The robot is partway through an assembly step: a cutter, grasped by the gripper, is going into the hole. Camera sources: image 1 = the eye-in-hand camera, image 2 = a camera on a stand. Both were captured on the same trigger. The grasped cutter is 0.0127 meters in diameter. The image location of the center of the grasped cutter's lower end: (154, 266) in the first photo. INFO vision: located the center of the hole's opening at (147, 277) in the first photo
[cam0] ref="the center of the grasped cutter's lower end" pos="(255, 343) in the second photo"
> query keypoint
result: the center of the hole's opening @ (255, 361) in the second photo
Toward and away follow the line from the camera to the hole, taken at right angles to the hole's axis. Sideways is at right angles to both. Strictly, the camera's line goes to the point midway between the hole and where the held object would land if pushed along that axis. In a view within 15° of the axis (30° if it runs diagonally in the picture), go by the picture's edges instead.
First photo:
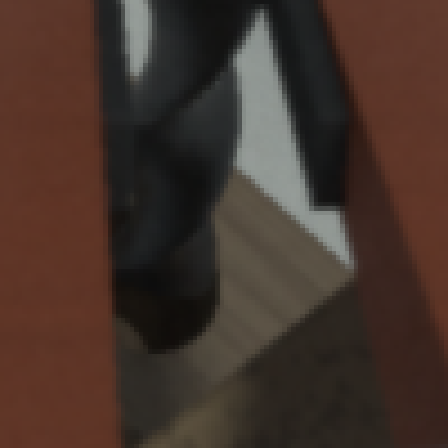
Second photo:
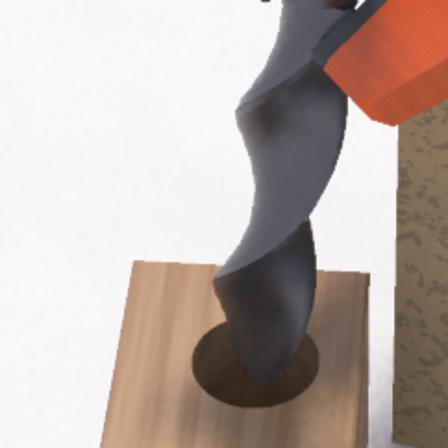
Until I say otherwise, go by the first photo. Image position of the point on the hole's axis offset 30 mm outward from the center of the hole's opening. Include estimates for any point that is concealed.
(219, 156)
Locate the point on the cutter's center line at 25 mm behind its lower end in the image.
(167, 165)
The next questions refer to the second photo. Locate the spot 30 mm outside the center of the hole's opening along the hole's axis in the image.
(249, 185)
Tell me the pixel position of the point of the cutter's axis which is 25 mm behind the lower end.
(274, 220)
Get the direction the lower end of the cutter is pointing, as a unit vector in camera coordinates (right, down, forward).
[-0.19, 0.58, 0.79]
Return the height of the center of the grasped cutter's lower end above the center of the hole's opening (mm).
3.0 mm
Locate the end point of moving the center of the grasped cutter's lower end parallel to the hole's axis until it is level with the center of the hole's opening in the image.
(255, 360)
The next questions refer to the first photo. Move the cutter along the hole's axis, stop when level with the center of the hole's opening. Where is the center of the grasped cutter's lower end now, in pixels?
(148, 277)
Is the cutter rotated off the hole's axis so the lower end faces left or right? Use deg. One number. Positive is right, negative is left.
9
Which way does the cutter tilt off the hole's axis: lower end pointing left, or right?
Right
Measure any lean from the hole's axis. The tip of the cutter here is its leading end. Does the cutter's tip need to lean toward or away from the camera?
It needs to lean toward the camera.
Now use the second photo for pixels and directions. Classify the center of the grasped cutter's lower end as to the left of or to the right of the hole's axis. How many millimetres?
0.0 mm
